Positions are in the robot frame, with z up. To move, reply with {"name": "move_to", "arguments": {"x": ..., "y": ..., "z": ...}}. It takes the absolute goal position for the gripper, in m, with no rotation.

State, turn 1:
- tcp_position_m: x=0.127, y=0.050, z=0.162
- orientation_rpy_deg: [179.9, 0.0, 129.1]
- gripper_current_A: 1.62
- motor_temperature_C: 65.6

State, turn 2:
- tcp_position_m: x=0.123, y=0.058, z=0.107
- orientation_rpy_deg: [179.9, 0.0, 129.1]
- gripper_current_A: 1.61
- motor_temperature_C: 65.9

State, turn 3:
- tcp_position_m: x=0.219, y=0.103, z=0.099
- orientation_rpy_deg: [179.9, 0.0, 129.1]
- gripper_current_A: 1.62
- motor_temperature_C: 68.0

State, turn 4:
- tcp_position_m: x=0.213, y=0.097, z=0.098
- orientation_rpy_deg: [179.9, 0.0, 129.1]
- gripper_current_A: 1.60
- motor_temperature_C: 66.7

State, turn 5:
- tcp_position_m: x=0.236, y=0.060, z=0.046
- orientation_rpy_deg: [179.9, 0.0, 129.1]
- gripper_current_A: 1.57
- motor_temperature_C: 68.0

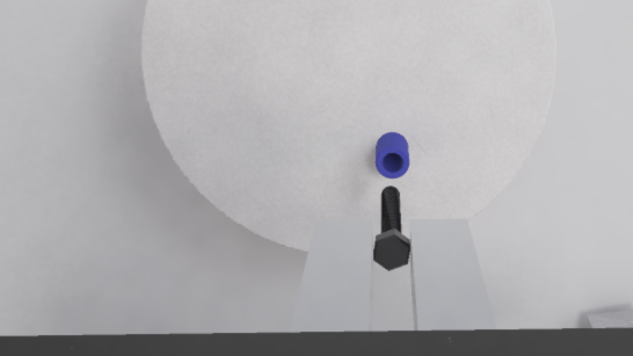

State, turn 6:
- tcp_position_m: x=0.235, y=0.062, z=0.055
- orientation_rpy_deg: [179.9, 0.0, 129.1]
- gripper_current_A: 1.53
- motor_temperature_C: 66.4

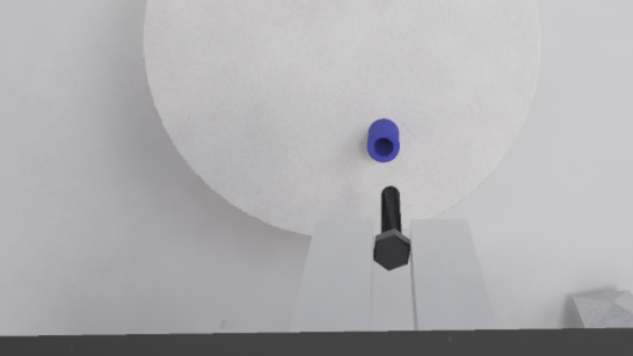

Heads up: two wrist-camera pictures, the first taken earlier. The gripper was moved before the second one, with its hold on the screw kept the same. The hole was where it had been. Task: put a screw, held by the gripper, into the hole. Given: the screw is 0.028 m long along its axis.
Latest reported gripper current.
1.53 A
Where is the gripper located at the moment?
x=0.235, y=0.062, z=0.055
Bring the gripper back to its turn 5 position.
{"name": "move_to", "arguments": {"x": 0.236, "y": 0.060, "z": 0.046}}
